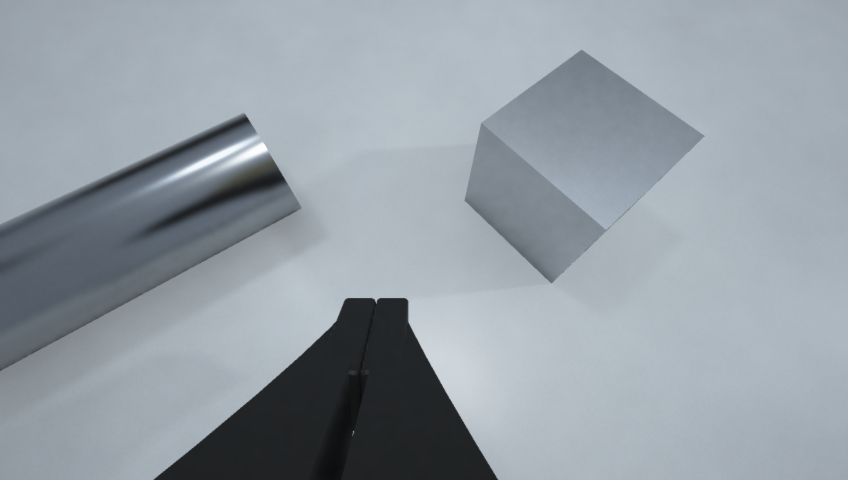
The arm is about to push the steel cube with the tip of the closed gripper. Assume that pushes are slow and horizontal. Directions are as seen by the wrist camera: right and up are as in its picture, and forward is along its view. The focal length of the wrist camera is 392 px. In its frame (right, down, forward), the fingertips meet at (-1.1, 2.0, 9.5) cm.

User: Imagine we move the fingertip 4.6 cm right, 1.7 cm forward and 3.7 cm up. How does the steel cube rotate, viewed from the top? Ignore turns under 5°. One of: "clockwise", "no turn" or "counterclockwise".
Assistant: no turn

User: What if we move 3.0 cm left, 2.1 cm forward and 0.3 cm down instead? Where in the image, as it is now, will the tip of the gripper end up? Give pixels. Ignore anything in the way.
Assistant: (284, 314)

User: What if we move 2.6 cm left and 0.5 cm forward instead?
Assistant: (277, 317)

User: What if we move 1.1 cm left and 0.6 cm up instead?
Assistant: (332, 294)

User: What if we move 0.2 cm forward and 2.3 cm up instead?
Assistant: (378, 223)

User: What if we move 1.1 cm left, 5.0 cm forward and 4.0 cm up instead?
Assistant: (363, 184)

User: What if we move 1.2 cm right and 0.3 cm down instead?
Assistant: (427, 332)

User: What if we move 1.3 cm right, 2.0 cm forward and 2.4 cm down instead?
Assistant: (431, 390)

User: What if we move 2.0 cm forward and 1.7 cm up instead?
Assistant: (385, 247)
